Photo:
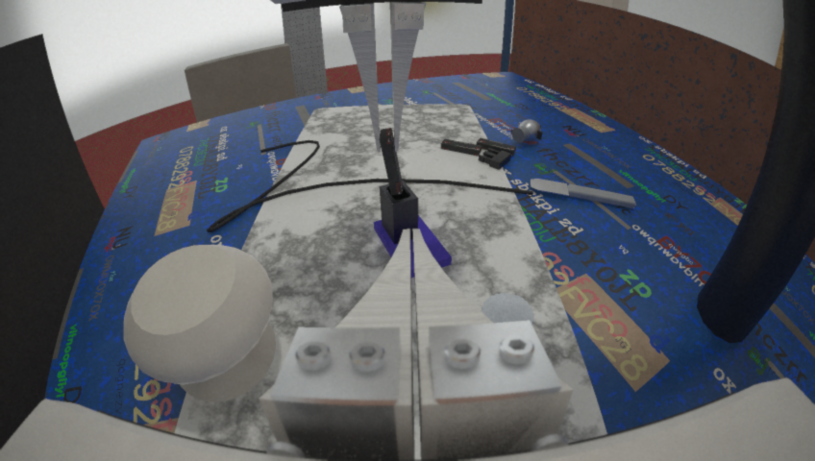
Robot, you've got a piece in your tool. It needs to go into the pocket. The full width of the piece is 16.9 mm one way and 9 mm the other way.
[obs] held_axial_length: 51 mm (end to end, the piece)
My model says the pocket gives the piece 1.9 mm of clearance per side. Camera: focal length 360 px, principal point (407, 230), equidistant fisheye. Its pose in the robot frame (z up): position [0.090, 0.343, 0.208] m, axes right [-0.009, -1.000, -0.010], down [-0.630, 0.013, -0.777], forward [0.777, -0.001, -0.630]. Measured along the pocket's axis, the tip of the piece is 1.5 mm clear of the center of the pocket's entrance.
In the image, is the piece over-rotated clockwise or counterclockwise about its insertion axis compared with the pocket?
clockwise

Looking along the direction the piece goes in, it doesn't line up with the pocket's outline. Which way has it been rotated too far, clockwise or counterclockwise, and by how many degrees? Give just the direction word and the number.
clockwise 25

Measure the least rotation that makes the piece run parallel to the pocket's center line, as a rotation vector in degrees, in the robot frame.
[8, 4, 0]

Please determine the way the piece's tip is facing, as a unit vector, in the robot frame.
[0.06, -0.14, -0.99]

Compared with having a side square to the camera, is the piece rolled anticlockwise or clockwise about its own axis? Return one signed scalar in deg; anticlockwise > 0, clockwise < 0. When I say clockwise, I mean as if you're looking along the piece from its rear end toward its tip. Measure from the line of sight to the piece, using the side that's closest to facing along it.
-9

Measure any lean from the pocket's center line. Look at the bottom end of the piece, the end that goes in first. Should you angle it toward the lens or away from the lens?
toward

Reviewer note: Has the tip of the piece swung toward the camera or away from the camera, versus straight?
The tip has swung 4° away from the camera.

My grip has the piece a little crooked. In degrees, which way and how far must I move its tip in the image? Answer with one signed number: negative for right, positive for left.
8°

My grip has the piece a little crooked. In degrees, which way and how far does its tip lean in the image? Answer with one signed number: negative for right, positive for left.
-8°

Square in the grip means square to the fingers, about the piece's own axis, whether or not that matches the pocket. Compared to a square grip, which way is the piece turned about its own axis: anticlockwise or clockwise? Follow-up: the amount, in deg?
Clockwise, 5 degrees

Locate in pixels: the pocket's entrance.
(398, 191)

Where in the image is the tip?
(397, 188)

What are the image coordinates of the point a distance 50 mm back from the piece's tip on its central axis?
(385, 134)

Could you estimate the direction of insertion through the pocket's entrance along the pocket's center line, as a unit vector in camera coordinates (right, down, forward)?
[0.01, 0.78, 0.63]

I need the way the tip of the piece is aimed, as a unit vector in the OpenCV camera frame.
[0.15, 0.72, 0.67]

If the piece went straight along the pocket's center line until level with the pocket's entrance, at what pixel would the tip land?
(397, 190)

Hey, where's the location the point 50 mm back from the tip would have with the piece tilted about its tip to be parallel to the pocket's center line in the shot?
(395, 131)

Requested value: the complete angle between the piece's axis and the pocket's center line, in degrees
9 degrees
